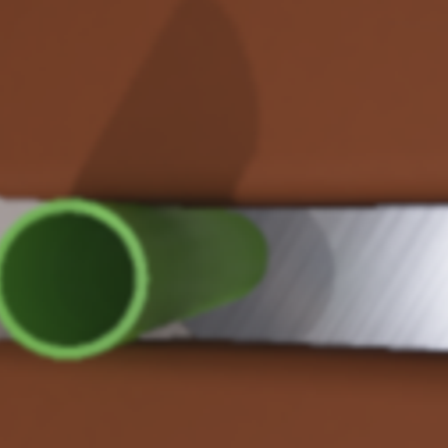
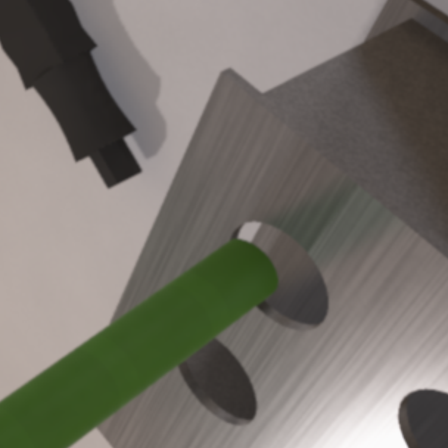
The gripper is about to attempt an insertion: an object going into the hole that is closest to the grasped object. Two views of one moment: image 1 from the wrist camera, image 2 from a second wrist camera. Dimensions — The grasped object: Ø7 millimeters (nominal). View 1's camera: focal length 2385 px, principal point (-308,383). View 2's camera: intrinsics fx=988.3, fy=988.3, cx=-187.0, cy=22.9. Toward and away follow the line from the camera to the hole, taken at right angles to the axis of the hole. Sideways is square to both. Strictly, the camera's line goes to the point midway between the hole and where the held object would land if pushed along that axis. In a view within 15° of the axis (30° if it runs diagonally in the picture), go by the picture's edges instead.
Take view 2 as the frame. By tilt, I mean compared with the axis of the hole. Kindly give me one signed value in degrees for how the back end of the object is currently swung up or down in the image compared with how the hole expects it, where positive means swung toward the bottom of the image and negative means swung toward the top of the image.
+4°
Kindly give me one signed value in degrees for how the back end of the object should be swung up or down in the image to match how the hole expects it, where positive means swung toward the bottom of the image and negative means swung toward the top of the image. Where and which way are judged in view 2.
-4°
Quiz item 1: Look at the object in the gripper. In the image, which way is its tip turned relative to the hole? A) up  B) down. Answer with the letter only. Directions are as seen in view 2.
A
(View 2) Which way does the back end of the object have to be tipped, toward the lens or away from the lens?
Away from the lens
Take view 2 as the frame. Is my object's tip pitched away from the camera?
Yes.
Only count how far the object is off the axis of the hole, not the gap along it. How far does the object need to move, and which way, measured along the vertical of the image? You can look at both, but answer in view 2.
2.2 mm toward the bottom
